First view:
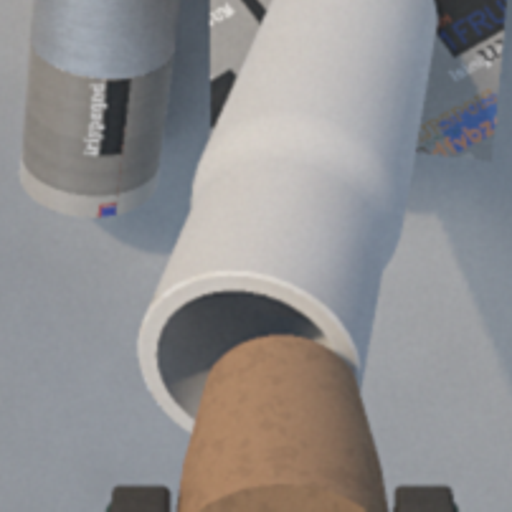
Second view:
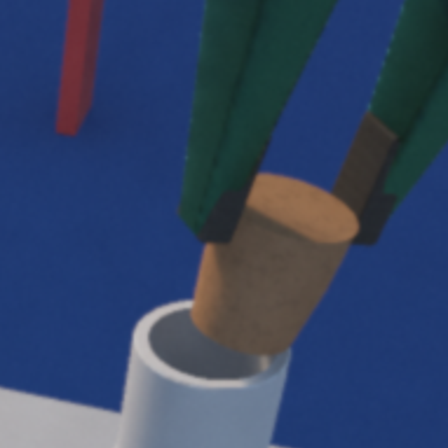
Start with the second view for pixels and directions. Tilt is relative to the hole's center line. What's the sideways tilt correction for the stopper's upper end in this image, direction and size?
Left, 9°
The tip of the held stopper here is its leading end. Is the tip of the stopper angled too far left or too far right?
Too far left
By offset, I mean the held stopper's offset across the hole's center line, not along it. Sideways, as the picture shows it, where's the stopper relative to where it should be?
Too far right
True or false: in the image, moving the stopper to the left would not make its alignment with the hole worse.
True
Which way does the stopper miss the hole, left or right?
right
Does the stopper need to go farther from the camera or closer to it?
Closer to the camera, by 1.9 mm.
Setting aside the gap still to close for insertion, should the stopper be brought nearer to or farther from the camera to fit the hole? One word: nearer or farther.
nearer
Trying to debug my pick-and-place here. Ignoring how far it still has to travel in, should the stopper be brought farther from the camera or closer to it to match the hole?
Closer
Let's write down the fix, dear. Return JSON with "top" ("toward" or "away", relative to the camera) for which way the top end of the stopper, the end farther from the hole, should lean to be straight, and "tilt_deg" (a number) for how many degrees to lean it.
{"top": "toward", "tilt_deg": 5}
